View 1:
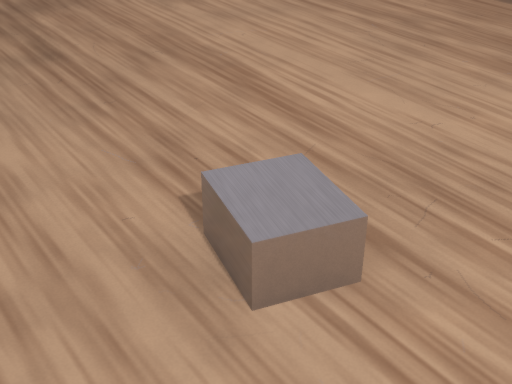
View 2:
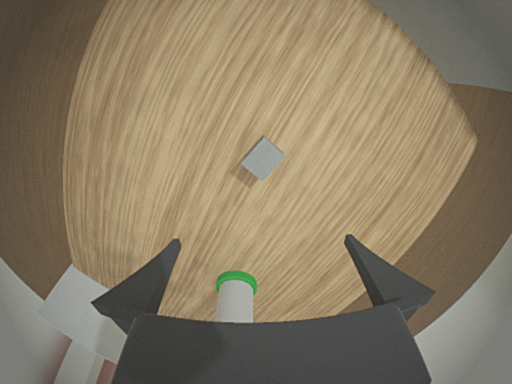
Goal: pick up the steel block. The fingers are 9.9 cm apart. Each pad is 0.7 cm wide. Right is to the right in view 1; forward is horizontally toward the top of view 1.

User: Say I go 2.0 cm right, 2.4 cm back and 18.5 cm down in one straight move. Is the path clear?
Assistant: Yes.
